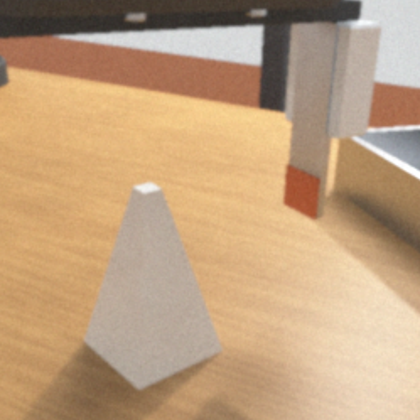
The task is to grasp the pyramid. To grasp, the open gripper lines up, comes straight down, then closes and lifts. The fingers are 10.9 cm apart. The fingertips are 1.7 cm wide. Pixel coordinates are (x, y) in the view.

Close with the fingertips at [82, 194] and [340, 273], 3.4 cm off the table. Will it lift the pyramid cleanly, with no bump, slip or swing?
No.
